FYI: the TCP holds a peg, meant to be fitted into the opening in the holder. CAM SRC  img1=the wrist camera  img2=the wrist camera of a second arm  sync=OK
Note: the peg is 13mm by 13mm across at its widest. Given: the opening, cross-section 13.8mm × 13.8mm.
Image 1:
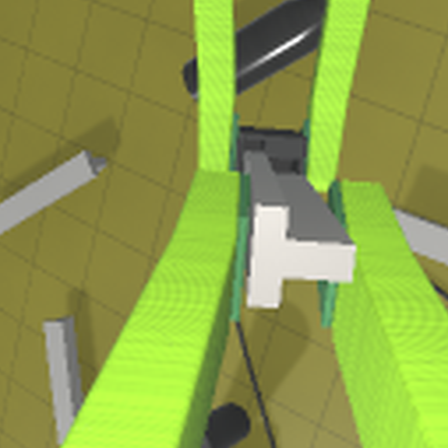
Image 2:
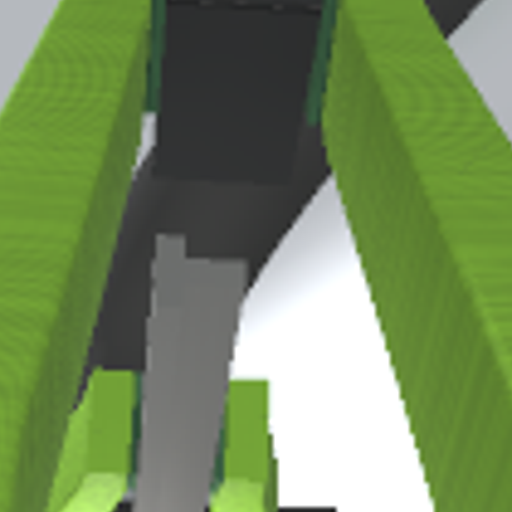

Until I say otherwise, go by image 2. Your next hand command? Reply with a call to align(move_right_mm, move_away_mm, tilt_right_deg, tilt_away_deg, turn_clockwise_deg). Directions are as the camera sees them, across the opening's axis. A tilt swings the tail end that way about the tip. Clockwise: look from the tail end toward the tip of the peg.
align(0.2, -0.2, 0, 0, 0)
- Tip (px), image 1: (273,183)
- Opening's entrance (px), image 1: (270,169)
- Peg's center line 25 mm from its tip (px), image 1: (279,198)
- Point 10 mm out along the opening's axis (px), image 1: (271,173)
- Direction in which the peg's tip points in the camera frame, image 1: [-0.01, -0.09, 1.00]
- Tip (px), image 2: (200,272)
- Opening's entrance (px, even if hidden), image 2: (220,134)
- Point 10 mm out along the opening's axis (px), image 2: (213,185)
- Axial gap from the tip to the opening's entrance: 3.0 cm
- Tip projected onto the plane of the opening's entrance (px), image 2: (219,132)
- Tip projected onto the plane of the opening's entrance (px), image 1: (269,170)
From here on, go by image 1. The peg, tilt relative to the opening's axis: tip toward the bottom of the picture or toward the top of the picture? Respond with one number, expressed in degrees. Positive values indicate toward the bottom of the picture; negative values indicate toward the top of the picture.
0
